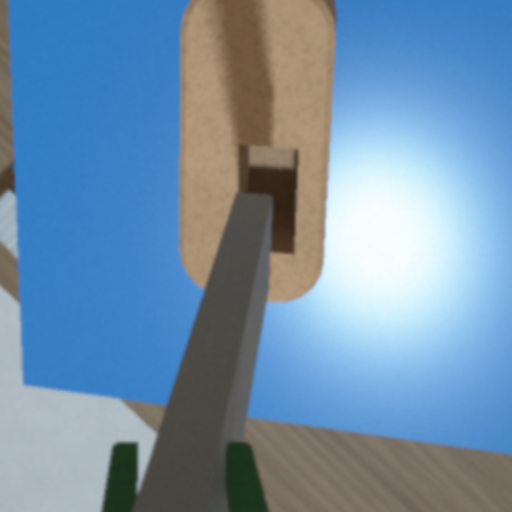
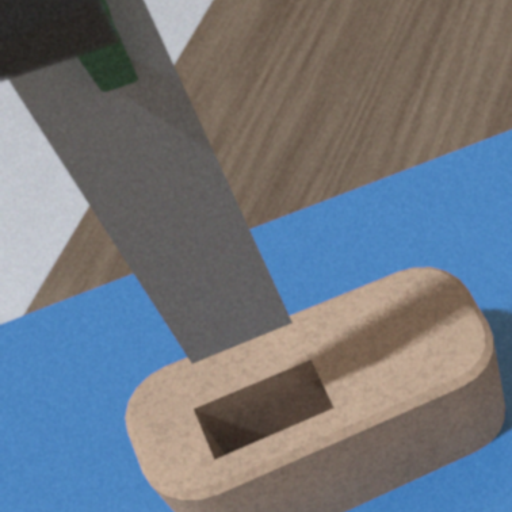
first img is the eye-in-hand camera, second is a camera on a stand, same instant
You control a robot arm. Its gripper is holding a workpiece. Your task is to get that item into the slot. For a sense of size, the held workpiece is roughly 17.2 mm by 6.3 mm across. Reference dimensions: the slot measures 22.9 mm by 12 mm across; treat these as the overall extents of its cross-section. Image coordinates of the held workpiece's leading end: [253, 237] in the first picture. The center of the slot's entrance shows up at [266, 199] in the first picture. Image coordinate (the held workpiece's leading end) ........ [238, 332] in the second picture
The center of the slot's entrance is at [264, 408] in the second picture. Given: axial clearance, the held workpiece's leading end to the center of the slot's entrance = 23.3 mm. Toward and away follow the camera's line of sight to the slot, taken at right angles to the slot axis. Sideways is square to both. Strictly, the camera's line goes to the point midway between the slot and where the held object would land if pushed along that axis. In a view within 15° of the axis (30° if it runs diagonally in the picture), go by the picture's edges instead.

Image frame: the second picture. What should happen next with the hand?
Shift the workpiece 2.5 mm left. Then push it straight in.

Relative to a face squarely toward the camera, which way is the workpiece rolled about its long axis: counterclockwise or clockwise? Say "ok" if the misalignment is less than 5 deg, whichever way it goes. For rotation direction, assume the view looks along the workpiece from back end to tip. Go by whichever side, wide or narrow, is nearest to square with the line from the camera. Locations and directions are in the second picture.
ok

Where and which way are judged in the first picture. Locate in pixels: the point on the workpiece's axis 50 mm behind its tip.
[210, 417]

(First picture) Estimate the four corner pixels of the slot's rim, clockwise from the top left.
[238, 144], [298, 148], [294, 254], [236, 248]

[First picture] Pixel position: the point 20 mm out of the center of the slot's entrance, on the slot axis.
[257, 242]

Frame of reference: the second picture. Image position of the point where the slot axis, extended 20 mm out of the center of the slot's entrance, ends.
[230, 350]

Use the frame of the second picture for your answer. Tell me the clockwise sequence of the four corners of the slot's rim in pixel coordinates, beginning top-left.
[193, 408], [311, 359], [334, 408], [214, 460]

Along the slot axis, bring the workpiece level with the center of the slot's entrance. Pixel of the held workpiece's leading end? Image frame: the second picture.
[276, 401]

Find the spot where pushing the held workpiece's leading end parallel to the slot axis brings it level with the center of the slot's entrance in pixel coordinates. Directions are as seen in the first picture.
[265, 188]

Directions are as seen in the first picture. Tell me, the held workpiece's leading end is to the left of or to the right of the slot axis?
left

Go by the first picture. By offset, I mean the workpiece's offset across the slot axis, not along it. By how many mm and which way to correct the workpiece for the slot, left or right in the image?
0.9 mm right
